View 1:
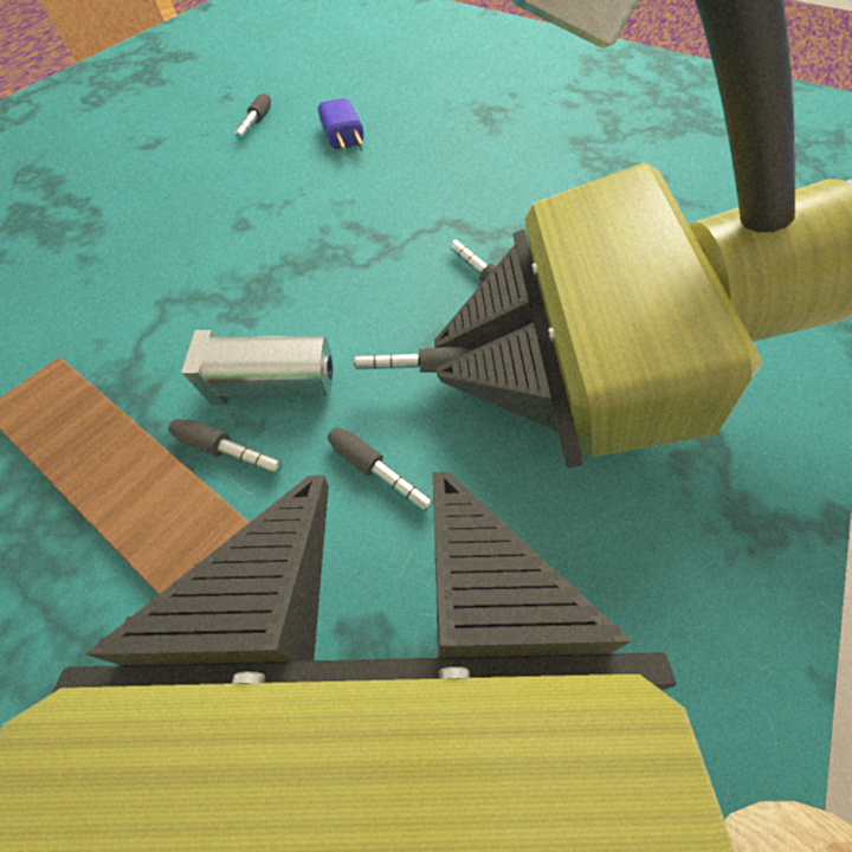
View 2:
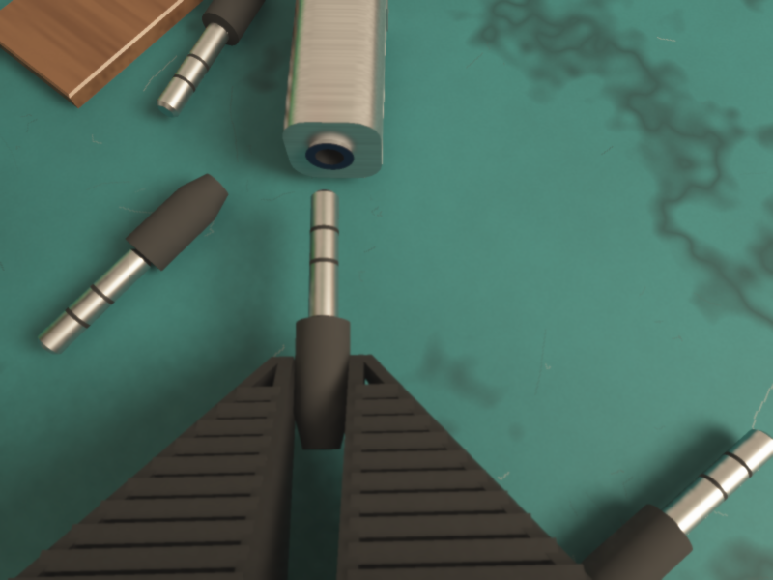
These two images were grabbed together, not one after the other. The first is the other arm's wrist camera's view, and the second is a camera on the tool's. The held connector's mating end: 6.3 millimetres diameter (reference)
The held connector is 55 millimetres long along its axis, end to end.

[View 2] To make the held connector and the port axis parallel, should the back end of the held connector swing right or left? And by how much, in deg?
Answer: left, 3°
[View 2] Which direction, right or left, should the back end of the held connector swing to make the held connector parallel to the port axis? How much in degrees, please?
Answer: left, 3°
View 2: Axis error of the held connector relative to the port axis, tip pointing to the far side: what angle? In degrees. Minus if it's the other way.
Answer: -1
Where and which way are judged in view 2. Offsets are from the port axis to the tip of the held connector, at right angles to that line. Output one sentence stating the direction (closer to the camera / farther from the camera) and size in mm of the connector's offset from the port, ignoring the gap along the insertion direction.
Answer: The connector is 3.4 mm closer to the camera.
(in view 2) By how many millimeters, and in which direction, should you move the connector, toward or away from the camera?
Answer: 3.4 mm away from the camera
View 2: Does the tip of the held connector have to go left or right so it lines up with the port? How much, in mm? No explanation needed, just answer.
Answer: right, 0.6 mm
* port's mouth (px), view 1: (330, 367)
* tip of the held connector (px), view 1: (354, 362)
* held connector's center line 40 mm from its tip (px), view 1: (441, 360)
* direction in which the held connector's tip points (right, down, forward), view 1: [-1.00, 0.04, -0.04]
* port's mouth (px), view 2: (329, 156)
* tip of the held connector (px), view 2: (324, 194)
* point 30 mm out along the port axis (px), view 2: (322, 275)
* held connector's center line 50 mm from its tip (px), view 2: (322, 421)
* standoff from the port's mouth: 11.9 mm
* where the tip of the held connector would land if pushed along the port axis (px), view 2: (328, 148)
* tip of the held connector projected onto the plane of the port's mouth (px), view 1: (328, 363)
